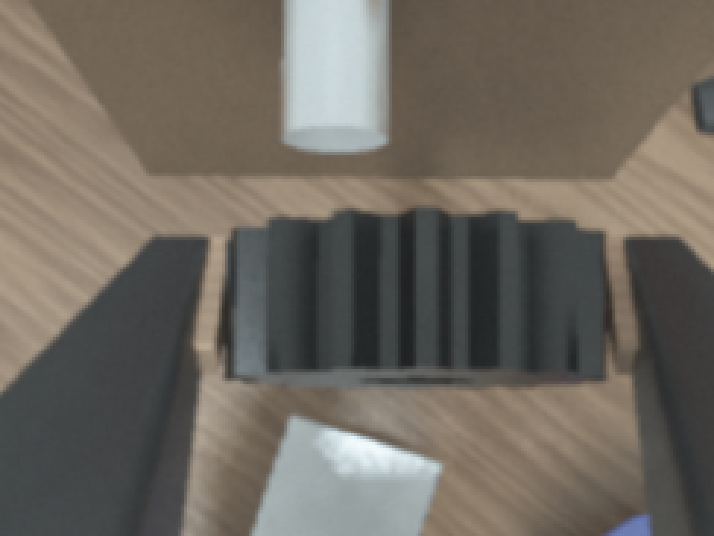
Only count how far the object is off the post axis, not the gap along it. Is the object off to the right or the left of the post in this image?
The right
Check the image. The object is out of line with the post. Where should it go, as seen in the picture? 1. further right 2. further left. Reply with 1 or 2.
2
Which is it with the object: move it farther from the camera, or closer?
Move it closer to the camera, 5.6 mm.
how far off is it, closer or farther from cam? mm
farther, 5.6 mm
